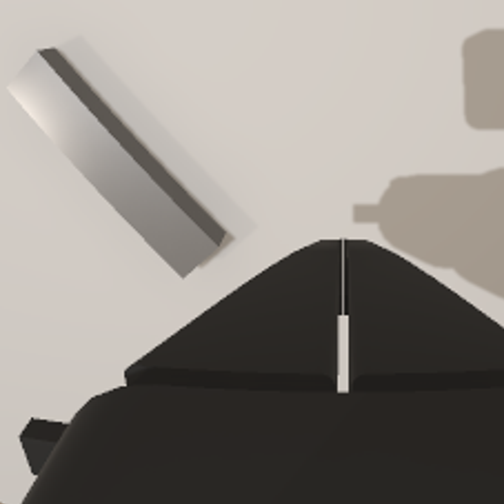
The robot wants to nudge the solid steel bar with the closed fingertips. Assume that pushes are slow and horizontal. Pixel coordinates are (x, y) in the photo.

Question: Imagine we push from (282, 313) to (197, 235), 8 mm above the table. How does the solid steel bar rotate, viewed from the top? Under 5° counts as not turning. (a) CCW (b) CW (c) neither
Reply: c
